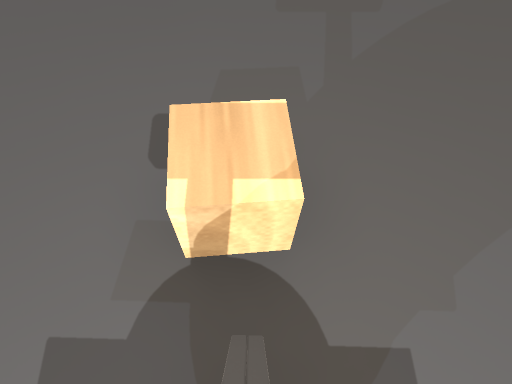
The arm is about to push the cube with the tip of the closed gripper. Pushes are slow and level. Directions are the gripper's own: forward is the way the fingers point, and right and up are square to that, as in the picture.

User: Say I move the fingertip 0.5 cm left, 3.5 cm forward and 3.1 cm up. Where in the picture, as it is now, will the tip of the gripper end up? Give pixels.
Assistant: [237, 223]

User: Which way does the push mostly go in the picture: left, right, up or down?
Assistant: up

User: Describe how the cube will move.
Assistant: It slides along with almost no turn.

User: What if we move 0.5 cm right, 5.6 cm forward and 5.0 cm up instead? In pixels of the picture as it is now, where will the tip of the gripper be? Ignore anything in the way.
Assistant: [265, 165]

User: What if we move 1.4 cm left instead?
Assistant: [203, 351]
